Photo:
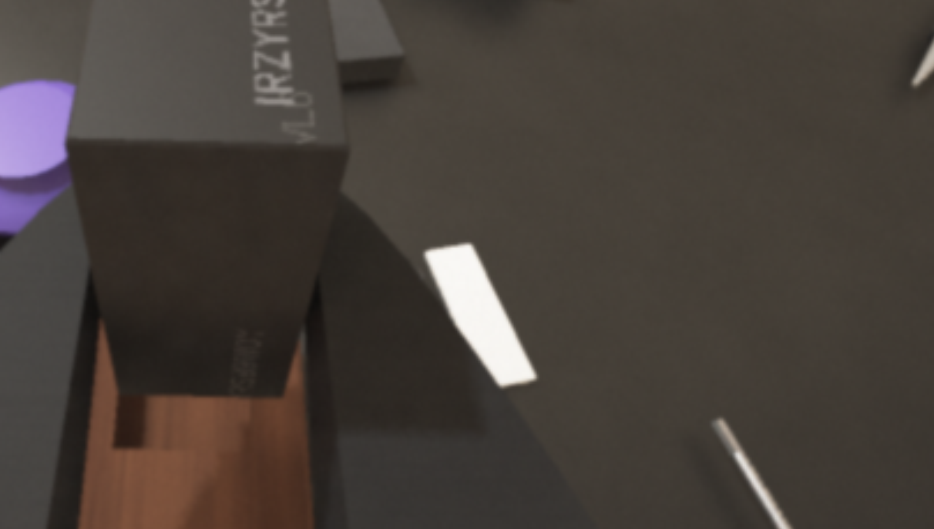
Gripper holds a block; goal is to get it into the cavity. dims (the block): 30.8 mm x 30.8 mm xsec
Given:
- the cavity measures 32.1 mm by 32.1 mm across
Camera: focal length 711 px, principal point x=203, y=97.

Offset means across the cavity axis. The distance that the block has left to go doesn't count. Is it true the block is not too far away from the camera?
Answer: Yes
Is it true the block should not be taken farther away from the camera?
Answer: No
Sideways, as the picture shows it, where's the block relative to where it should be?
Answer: Too far right
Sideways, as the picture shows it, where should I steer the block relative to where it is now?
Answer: Further left
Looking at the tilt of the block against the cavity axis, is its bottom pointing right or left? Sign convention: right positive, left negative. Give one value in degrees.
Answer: 0
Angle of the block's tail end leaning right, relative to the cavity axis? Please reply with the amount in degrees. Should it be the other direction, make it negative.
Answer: 0
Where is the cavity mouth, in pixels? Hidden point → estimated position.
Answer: x=185, y=378
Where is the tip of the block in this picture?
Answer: x=202, y=319
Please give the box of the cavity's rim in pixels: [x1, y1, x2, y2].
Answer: [112, 314, 254, 452]
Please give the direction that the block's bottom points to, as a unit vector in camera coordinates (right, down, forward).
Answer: [-0.01, 0.67, 0.74]
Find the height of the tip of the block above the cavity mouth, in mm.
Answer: 35.9 mm
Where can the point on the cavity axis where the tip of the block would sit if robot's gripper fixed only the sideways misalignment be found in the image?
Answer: x=184, y=313
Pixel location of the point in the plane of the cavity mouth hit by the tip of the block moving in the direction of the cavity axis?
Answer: x=200, y=384
